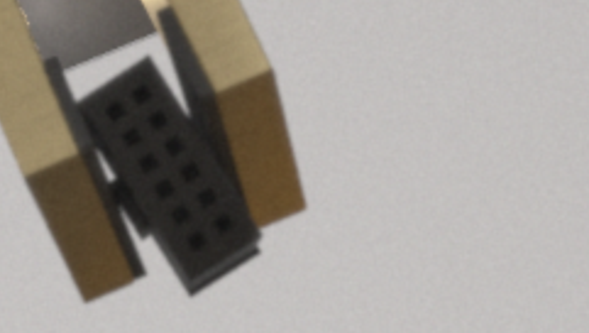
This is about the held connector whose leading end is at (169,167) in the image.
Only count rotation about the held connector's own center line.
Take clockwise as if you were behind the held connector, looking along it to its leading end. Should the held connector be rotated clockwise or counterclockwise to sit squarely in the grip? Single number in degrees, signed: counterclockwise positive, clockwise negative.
9.4
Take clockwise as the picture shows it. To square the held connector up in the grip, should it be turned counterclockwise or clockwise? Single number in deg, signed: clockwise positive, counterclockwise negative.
9.4
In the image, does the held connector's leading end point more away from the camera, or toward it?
toward
